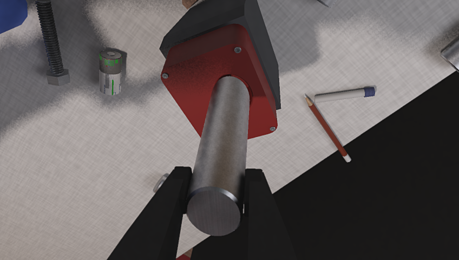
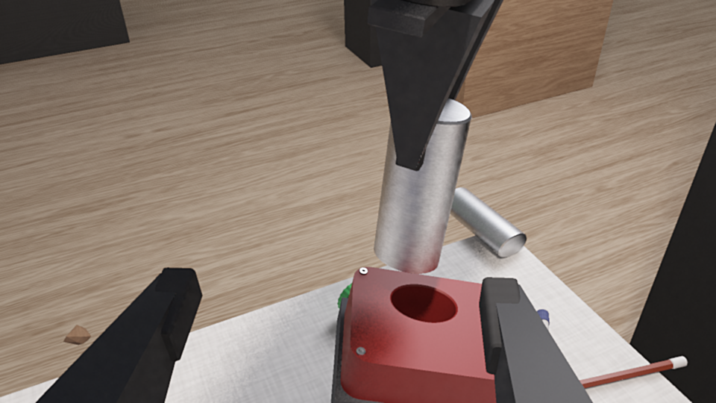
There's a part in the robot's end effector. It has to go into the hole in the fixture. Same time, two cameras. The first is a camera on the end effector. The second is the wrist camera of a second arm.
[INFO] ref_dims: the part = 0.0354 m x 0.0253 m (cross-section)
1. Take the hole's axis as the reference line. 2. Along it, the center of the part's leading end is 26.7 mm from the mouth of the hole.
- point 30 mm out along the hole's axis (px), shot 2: (437, 263)
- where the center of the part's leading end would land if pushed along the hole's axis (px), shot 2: (395, 292)
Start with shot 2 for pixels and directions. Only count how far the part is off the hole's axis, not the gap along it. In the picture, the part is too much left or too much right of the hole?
Too much left
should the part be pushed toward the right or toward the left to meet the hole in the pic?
toward the right
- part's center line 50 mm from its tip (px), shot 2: (419, 179)
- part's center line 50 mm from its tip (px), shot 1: (222, 151)
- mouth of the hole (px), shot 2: (424, 302)
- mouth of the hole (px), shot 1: (233, 94)
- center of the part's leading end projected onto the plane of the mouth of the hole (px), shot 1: (231, 75)
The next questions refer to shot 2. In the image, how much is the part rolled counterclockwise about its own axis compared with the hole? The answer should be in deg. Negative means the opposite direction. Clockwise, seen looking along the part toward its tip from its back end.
-21.0
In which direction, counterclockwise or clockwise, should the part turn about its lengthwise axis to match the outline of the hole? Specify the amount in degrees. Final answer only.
counterclockwise, 21.0°
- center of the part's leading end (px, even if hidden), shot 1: (230, 99)
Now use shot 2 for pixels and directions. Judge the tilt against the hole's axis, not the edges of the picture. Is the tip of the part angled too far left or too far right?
Too far right
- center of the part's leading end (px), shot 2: (405, 256)
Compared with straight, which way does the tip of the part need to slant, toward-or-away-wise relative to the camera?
Toward the camera
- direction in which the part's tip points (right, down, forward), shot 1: [0.08, -0.64, 0.77]
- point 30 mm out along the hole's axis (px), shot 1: (232, 121)
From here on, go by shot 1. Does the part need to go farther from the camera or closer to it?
Farther from the camera, by 17 mm.
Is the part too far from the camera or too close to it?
Too close to the camera, by 17 mm.
